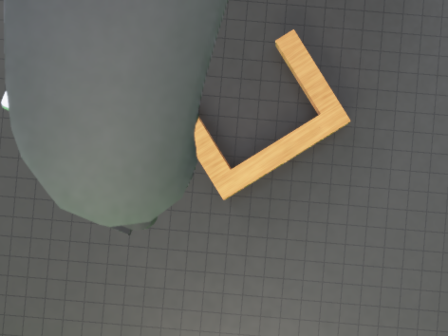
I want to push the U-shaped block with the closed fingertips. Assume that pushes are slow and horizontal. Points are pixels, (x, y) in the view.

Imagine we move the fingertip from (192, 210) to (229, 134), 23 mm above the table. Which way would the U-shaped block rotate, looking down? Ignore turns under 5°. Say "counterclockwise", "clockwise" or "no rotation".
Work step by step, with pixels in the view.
In the view, it goes mostly up.
The center of mass is at (266, 127).
The push's line passes left of the center of mass.
Pushing up, left of the center of mass, turns it clockwise.
Answer: clockwise
